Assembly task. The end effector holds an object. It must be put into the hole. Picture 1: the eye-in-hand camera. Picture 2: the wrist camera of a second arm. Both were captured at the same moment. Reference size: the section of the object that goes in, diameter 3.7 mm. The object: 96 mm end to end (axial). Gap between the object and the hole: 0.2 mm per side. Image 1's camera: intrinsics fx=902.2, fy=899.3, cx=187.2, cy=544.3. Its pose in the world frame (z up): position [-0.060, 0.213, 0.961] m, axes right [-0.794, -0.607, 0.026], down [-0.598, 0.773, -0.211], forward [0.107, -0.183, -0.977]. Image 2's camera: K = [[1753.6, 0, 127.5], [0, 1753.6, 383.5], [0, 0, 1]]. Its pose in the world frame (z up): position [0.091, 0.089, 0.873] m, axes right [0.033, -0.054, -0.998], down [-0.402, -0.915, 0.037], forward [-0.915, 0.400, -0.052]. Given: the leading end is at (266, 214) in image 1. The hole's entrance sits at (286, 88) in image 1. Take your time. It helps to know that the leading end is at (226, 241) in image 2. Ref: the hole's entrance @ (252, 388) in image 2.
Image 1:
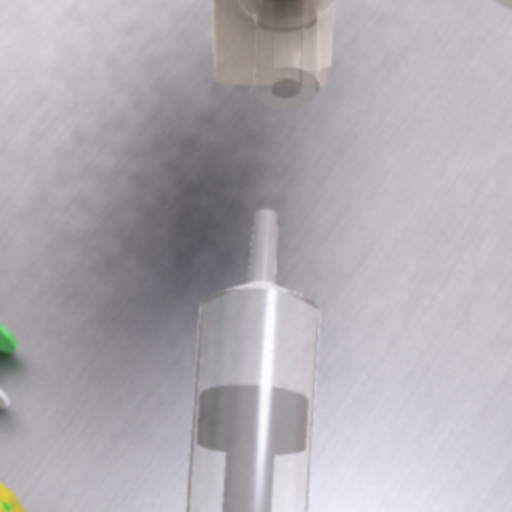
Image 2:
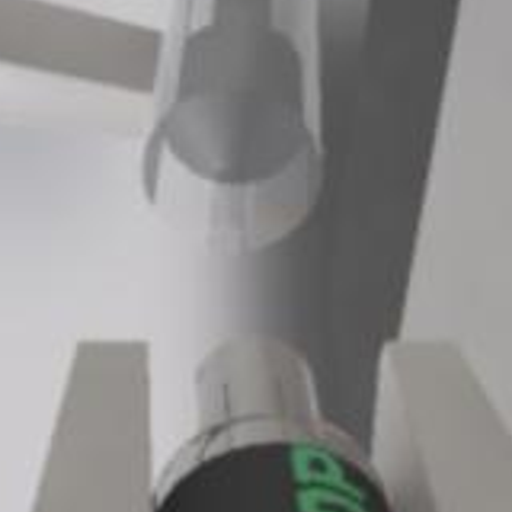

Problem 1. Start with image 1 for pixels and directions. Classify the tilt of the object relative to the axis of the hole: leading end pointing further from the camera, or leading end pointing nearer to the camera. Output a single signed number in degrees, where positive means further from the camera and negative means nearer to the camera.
-4.3

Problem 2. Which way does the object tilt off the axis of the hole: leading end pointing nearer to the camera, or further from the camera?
nearer

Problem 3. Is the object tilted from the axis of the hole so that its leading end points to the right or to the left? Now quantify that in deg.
right, 2.9°

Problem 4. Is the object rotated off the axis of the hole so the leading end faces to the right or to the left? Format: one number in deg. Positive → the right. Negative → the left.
2.9

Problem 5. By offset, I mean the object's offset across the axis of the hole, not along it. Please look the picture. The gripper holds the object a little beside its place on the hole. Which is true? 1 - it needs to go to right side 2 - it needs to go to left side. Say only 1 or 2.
1

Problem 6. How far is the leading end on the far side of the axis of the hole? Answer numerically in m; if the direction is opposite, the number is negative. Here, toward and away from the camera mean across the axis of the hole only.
-0.0013

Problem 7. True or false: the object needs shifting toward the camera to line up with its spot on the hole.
False
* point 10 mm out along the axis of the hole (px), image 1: (285, 158)
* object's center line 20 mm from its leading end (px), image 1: (256, 368)
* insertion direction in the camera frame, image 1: [0.03, -0.99, 0.15]
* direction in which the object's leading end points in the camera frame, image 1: [0.07, -1.00, 0.07]
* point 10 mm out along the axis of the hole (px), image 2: (244, 321)
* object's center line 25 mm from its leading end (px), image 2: (235, 111)
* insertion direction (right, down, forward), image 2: [0.00, 0.51, -0.86]
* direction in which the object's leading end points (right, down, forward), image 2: [-0.08, 0.54, -0.84]
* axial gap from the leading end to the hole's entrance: 0.0184 m
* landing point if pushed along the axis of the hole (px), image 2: (239, 357)
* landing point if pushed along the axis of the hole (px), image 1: (267, 82)

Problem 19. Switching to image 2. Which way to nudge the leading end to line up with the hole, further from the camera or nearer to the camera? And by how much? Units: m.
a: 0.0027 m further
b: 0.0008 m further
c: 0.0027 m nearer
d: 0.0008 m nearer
a

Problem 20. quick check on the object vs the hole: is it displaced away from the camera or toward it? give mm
toward the camera, 2.7 mm
